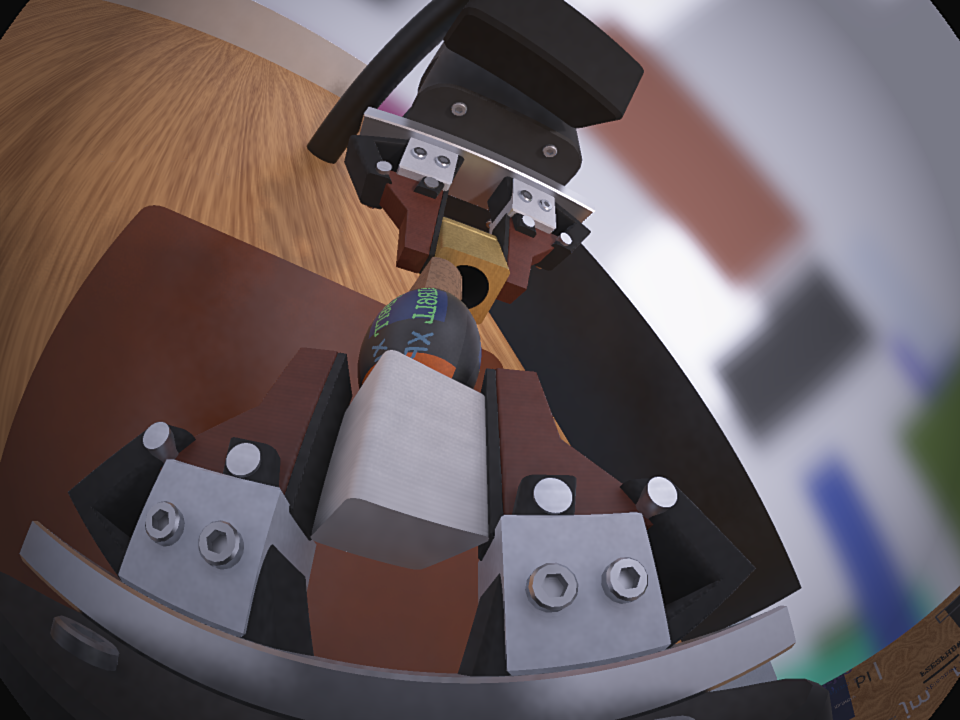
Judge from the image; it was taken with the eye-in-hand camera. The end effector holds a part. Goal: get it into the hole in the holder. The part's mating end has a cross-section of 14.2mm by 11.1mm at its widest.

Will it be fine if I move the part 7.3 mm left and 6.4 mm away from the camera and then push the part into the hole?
Not yet. That move goes the wrong way. Swing the part's back end 6° right and 2° away from the camera, pivoting on its tip. Roll it 11° counterclockwise, as seen from its back end. Shift the part 7.3 mm right and 6.4 mm away from the camera. Then slide it straight in.
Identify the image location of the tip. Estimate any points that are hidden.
(434, 281)
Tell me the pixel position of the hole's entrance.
(462, 288)
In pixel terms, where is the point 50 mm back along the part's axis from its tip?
(404, 448)
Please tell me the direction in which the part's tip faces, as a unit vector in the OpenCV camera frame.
[-0.01, -0.65, 0.76]
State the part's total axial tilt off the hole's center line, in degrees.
6°
